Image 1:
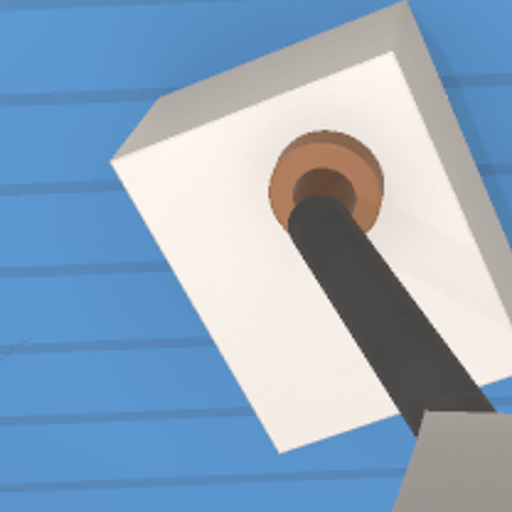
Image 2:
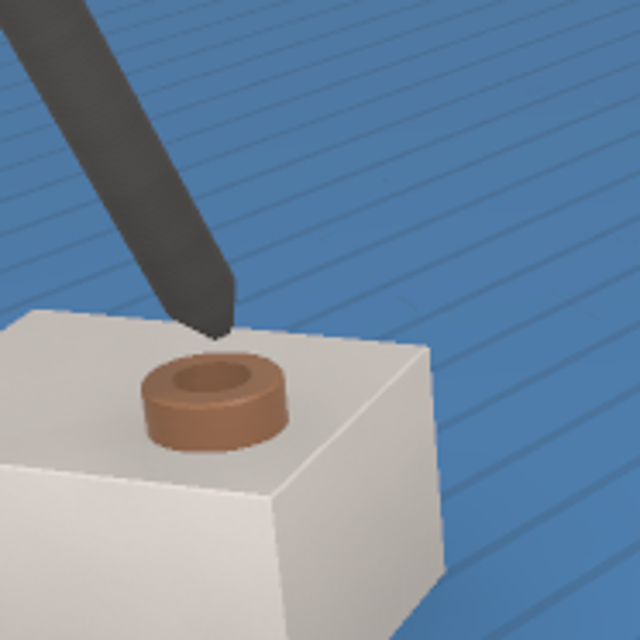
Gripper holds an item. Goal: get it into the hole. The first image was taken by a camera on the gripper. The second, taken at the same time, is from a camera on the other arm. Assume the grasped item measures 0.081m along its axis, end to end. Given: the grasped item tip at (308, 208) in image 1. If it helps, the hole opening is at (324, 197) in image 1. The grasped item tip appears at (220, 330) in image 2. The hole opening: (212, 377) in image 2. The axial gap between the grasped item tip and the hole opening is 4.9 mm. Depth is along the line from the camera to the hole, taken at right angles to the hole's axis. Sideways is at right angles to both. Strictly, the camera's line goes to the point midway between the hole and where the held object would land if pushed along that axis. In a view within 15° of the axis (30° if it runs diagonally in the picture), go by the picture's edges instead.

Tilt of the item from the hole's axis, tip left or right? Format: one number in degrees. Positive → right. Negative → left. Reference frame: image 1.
-23
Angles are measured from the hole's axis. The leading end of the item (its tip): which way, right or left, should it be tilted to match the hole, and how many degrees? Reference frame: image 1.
Right, 23°
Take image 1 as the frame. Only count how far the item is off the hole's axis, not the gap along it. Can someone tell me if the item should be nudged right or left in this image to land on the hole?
It should be nudged right.
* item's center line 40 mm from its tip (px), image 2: (39, 8)
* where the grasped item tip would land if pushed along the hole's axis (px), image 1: (312, 195)
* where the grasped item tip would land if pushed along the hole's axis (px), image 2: (225, 373)
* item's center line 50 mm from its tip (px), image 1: (440, 402)
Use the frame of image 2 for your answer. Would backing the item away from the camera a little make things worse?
Yes
